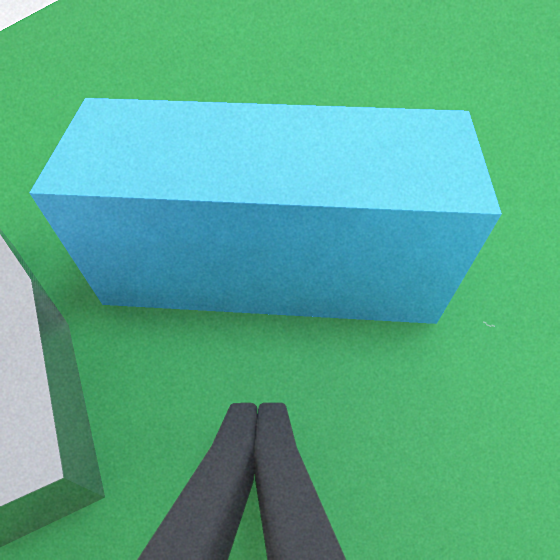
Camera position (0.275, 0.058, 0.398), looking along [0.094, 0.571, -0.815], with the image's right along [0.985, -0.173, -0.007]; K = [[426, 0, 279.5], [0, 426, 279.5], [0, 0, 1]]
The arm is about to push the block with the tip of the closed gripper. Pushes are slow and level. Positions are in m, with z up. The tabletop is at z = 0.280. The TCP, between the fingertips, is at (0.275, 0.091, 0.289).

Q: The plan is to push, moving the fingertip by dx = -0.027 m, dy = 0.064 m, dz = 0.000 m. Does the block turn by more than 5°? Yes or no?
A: Yes
